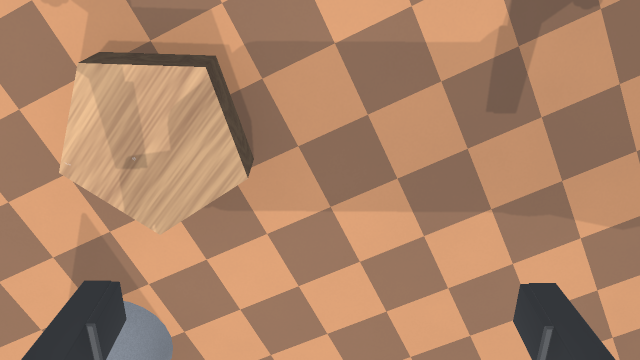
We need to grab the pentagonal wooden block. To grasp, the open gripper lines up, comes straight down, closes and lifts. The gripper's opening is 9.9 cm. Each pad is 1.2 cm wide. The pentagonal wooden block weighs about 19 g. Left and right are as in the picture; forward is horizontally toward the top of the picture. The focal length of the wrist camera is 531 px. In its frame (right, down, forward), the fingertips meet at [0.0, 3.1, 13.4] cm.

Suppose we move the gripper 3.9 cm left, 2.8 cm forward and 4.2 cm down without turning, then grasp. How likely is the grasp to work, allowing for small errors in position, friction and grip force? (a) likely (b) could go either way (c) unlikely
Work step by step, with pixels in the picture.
Open fingertips: [26, 138] and [353, 139]
Their height above the table: 0.6 cm
Way in: clear.
The fingers overlap it by 0.9 cm from their tips.
Width at the pads: 5.3 cm
Once gripped, the pads press on it about 20° from head-on.
Weight: about 19 g
Center of mass: [158, 137], 0.1 cm horizontally from the middle of where it's gripped
The pads can hold that.
Answer: a
